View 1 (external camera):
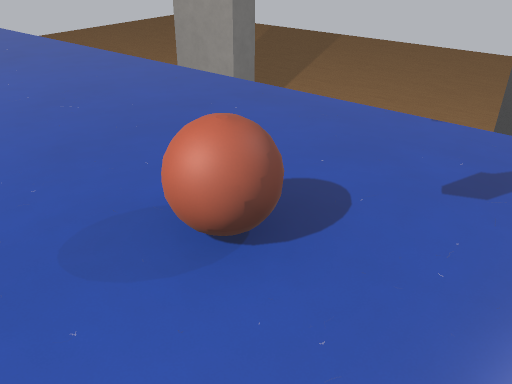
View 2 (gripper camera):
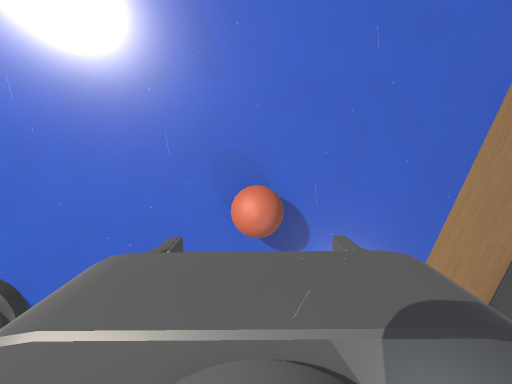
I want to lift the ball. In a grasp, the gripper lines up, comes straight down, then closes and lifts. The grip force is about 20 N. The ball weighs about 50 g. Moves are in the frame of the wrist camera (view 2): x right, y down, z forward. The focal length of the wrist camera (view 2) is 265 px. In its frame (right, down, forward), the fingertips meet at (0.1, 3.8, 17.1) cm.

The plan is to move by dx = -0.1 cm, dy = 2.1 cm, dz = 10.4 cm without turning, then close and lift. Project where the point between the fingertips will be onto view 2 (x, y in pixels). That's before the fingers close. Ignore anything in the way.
(256, 249)

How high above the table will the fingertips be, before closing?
3.3 cm

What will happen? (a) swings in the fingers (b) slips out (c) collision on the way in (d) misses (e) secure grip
d

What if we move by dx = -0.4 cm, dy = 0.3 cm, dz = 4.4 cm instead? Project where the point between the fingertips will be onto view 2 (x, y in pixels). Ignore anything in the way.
(252, 242)

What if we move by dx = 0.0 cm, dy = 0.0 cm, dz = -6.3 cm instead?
(258, 285)

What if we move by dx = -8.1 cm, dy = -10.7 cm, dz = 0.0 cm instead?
(132, 85)

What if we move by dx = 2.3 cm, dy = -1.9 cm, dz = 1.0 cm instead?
(290, 219)

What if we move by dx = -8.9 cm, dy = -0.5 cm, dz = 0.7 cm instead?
(125, 241)

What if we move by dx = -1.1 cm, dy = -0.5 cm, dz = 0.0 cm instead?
(240, 242)

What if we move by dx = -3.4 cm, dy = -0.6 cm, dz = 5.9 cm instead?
(218, 229)

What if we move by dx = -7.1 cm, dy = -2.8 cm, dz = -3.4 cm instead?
(120, 211)
